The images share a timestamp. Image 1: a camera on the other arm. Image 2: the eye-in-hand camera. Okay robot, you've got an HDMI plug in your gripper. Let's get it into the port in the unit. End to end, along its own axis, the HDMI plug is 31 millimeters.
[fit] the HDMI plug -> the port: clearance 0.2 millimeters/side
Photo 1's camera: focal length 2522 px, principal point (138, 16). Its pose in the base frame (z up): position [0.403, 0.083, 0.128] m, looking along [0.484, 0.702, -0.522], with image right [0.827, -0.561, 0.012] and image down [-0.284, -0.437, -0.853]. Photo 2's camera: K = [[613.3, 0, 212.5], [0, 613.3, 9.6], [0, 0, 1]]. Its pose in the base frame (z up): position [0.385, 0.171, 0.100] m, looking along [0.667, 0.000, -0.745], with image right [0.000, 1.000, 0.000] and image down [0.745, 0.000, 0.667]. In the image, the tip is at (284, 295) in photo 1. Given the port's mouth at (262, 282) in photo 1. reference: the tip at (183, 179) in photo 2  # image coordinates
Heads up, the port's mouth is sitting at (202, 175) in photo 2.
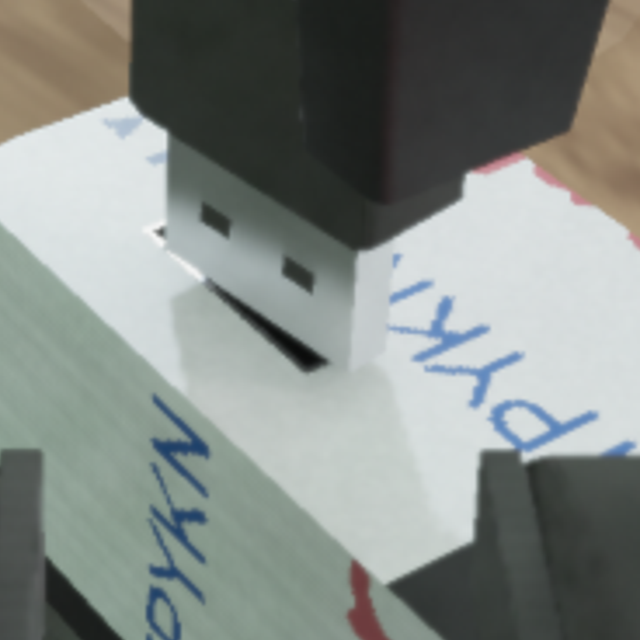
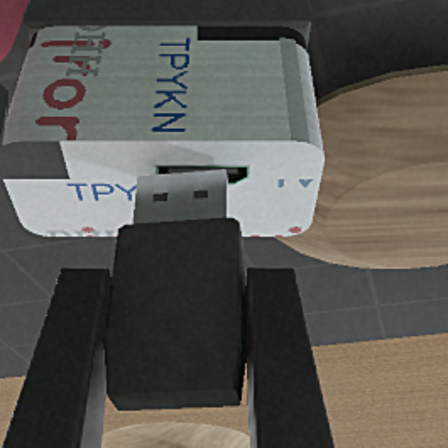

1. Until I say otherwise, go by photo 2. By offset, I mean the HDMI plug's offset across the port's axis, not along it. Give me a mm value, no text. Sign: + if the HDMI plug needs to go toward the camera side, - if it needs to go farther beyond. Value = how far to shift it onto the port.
-0.8

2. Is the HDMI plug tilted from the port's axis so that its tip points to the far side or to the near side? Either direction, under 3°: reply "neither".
neither

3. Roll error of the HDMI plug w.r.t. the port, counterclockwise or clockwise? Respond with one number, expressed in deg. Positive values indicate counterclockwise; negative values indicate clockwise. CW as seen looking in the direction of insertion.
7

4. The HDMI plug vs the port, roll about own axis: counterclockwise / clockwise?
Counterclockwise

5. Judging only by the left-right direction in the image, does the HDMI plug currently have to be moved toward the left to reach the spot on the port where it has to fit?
No

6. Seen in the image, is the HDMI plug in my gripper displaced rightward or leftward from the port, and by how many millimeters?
Leftward, 3.0 mm

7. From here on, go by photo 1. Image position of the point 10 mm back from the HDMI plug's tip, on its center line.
(292, 139)

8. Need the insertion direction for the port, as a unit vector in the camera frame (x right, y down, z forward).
[-0.01, 0.85, 0.52]

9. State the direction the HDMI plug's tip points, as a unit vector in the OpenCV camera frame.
[-0.01, 0.85, 0.52]

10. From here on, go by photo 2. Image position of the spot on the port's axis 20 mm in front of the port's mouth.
(201, 301)

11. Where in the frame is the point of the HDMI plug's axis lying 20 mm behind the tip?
(178, 309)

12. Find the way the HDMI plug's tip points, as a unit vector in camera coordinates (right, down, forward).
[0.00, -0.67, 0.75]

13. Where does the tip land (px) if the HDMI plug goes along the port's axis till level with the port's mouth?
(184, 171)

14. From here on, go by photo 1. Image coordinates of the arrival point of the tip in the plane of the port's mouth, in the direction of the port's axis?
(282, 316)

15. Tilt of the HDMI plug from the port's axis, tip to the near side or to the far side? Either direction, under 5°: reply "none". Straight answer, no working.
none
